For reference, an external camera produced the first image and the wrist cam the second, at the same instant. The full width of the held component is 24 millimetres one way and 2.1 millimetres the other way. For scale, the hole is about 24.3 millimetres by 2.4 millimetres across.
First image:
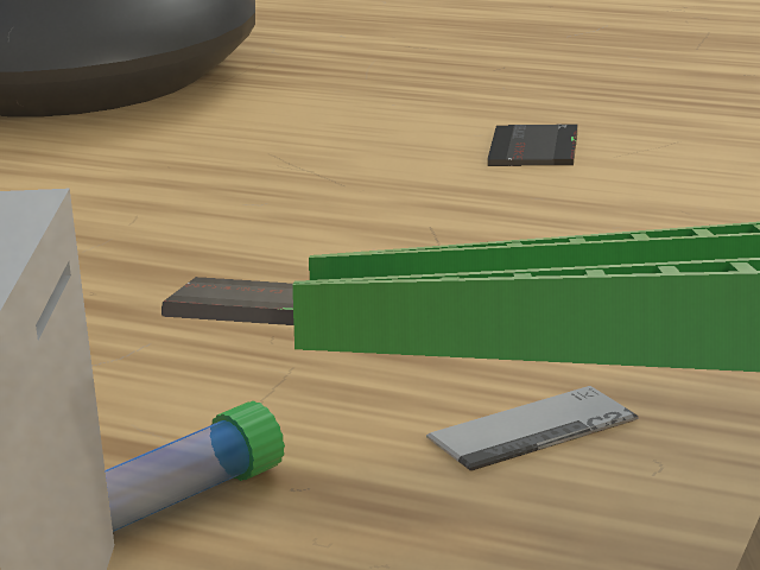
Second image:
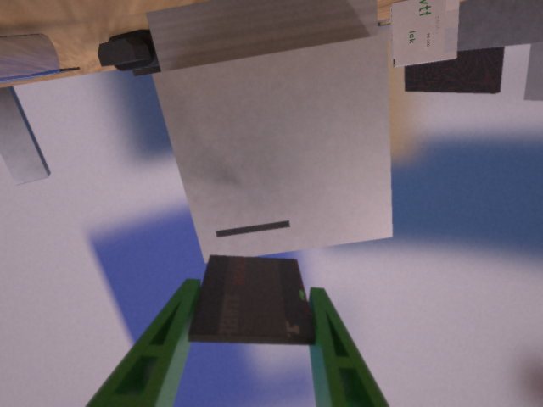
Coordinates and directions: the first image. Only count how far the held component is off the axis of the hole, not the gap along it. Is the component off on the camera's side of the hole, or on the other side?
the camera's side

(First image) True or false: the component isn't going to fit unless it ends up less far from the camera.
False

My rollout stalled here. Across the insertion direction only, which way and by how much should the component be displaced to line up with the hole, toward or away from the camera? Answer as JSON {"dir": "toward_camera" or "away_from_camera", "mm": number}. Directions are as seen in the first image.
{"dir": "away_from_camera", "mm": 1}

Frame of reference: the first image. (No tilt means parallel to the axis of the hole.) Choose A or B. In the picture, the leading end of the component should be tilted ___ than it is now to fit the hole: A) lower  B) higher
A

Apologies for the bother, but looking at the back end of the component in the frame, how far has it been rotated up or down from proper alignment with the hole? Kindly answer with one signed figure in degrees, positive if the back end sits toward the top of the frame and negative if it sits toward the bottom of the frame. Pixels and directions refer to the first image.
-6°
